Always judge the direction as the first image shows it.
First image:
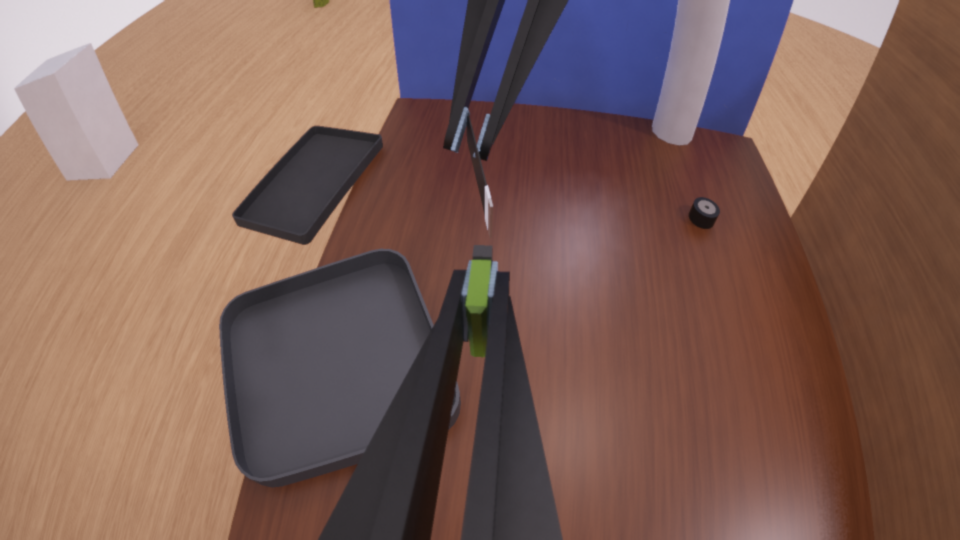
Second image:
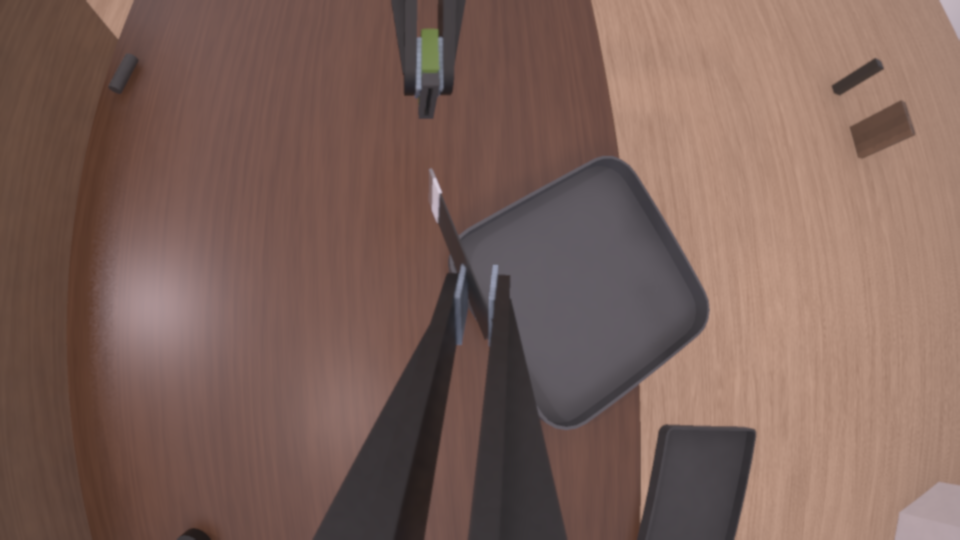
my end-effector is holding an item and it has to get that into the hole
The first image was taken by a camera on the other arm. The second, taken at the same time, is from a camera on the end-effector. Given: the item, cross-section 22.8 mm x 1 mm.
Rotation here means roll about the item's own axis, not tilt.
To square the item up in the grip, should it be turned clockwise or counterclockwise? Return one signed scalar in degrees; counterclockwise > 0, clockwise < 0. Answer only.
-10

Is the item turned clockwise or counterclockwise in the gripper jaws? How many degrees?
10 degrees counterclockwise
